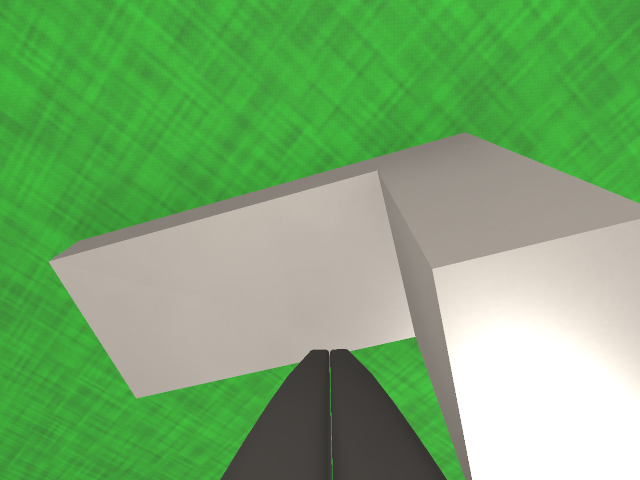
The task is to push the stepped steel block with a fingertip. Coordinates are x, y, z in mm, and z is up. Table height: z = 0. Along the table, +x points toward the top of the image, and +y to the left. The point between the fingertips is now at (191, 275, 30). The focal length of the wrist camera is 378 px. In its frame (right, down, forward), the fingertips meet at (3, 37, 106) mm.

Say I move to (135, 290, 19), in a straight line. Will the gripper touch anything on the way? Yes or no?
No

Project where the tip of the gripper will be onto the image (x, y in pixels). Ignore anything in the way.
(287, 466)

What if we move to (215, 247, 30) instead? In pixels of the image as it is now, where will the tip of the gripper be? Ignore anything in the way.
(441, 297)

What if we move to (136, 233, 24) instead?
(447, 479)

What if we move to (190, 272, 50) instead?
(345, 437)

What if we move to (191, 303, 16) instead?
(242, 337)

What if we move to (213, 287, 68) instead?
(260, 429)

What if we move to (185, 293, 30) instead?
(268, 385)
